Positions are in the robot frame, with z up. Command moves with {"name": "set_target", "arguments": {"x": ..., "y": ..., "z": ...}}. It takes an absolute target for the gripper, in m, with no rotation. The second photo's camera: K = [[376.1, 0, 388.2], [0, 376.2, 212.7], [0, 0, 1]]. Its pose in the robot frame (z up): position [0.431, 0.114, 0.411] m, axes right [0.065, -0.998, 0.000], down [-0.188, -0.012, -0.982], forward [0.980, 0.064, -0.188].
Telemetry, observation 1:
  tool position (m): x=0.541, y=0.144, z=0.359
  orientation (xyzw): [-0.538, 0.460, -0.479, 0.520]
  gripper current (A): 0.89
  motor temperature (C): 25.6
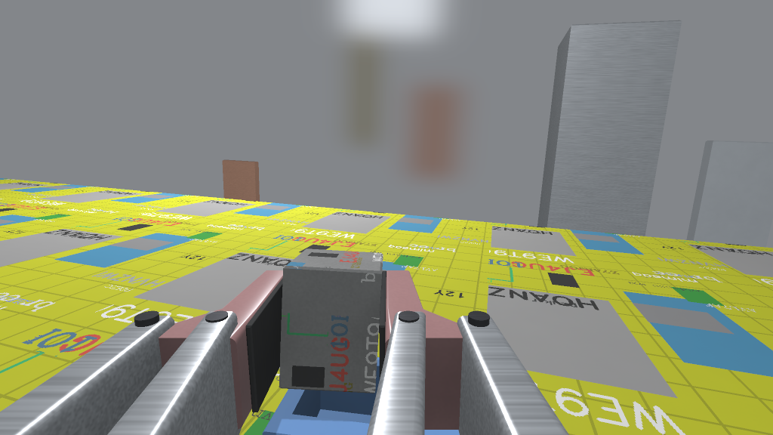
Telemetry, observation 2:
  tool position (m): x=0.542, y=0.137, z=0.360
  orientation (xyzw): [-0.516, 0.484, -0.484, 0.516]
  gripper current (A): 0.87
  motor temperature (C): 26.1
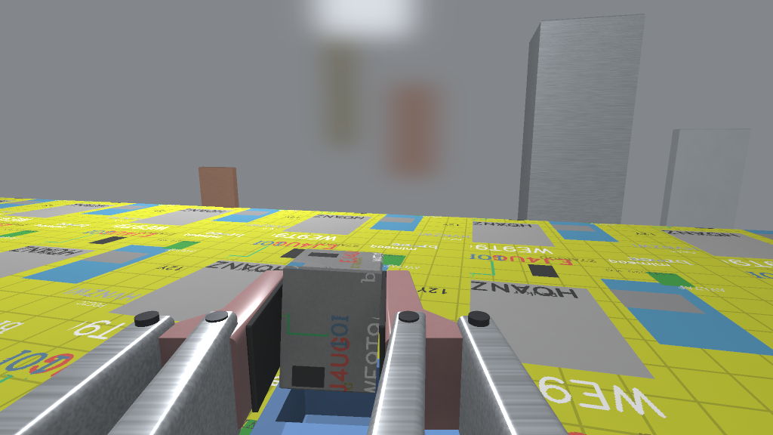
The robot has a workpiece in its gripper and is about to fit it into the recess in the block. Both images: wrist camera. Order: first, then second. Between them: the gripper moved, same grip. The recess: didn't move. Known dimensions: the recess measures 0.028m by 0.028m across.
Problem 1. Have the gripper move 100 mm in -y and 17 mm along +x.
{"name": "set_target", "arguments": {"x": 0.559, "y": 0.037, "z": 0.360}}
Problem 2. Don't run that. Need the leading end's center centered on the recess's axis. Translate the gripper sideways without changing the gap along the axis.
{"name": "set_target", "arguments": {"x": 0.542, "y": 0.137, "z": 0.360}}
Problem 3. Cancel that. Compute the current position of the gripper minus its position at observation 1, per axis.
x=0.001, y=-0.007, z=0.001
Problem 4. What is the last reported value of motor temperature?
26.1 C
